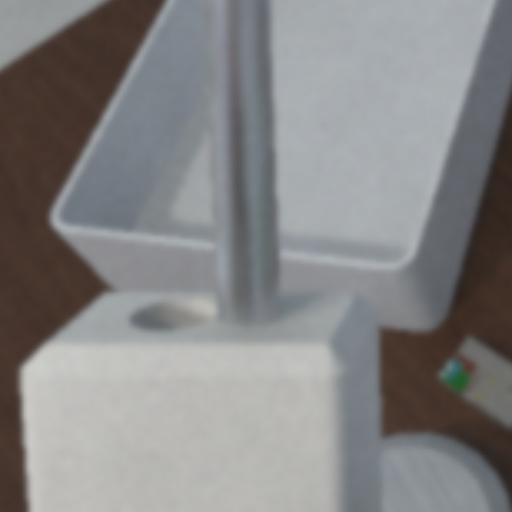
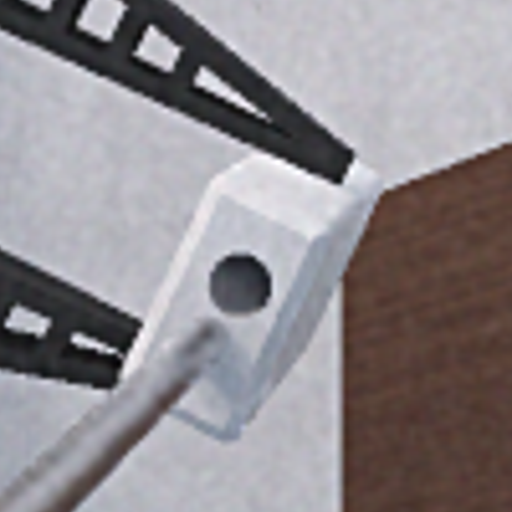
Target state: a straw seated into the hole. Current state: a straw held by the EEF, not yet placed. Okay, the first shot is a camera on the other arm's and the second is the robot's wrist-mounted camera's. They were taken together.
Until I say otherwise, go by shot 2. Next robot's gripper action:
Move the straw 4.4 mm right and 6.8 mm up in the image. Then push it straight in.
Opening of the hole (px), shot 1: (173, 314)
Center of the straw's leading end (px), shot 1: (249, 313)
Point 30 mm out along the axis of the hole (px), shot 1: (160, 23)
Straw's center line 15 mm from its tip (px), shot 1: (243, 168)
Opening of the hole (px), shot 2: (240, 285)
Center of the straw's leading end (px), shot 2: (205, 339)
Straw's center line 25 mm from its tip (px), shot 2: (155, 387)
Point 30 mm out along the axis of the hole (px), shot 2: (184, 337)
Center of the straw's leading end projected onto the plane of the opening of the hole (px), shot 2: (206, 338)
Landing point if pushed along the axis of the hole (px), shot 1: (249, 318)
